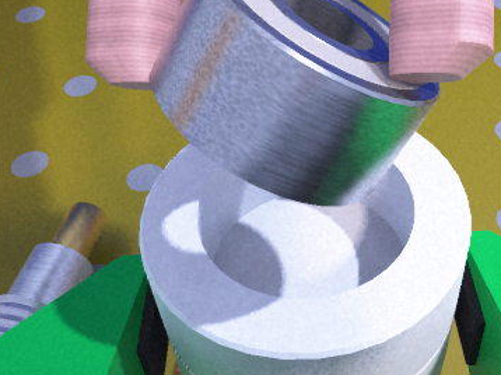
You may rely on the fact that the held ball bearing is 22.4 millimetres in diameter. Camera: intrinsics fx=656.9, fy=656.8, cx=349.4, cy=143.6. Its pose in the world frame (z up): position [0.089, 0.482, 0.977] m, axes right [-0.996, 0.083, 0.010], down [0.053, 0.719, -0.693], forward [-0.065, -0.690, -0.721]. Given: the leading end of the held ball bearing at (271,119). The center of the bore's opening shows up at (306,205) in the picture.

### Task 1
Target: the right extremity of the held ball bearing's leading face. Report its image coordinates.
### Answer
(375,164)
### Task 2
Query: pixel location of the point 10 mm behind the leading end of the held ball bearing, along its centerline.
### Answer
(325,27)
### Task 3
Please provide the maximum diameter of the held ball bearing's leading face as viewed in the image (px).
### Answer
253 px
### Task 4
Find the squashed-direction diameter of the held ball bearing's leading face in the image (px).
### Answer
113 px
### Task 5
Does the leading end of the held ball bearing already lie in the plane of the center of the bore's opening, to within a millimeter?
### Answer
No
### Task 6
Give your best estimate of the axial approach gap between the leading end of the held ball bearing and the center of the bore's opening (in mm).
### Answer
14.0 mm
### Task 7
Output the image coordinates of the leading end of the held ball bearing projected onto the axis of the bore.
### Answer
(300,106)
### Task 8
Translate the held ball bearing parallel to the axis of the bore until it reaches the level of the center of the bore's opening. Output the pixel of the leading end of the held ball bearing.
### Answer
(281,219)
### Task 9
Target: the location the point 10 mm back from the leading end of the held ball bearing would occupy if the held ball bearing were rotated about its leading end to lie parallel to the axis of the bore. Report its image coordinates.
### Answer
(262,25)
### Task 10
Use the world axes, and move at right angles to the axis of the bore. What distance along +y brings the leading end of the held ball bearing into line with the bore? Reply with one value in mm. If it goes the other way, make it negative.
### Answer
-1.7
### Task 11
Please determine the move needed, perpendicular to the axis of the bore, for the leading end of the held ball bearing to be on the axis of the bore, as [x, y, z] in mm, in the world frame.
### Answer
[-2.7, -1.7, -0.1]
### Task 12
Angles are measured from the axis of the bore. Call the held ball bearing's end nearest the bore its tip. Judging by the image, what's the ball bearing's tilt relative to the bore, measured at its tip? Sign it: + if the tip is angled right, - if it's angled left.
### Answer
-31°
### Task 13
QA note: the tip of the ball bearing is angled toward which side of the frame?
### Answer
Left
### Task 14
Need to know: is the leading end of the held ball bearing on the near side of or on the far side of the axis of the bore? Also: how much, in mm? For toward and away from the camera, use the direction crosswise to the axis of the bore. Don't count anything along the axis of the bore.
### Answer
Near side, 1.6 mm
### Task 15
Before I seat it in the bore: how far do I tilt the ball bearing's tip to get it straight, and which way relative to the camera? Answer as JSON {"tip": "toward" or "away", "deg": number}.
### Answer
{"tip": "away", "deg": 11}
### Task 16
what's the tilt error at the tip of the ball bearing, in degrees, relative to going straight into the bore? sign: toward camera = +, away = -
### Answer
+11°
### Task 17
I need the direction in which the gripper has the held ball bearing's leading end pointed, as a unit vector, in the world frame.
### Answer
[0.51, 0.22, -0.83]
